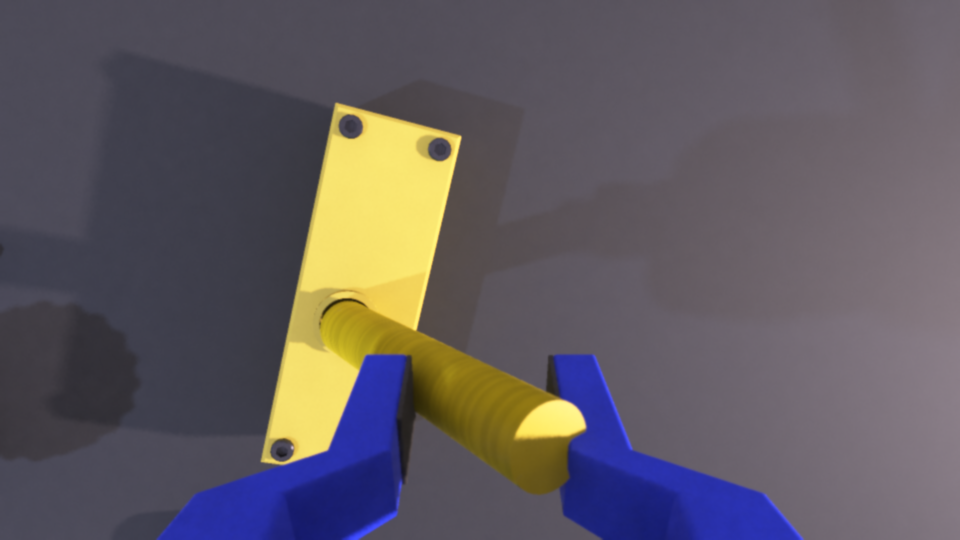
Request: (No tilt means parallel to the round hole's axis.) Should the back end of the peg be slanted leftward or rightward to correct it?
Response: It should be slanted leftward.

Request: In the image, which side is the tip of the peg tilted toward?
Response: Left
